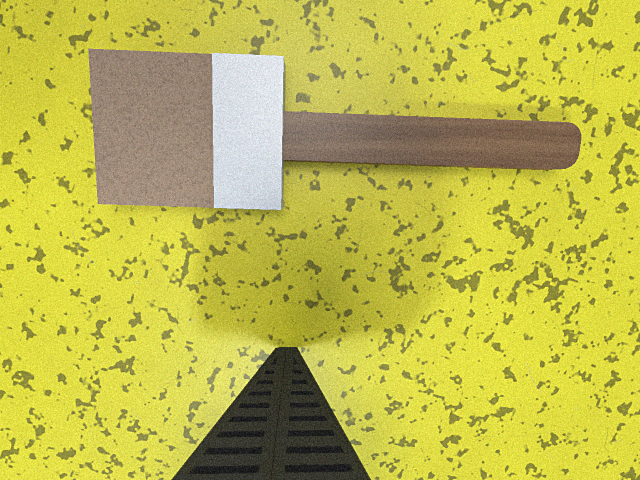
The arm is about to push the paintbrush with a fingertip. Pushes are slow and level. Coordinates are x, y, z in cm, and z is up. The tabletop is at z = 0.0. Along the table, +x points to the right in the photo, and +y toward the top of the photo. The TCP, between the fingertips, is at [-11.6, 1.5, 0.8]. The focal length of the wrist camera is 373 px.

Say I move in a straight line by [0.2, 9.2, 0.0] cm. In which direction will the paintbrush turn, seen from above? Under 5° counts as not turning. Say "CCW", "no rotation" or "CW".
no rotation

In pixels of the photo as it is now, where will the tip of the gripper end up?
[288, 134]
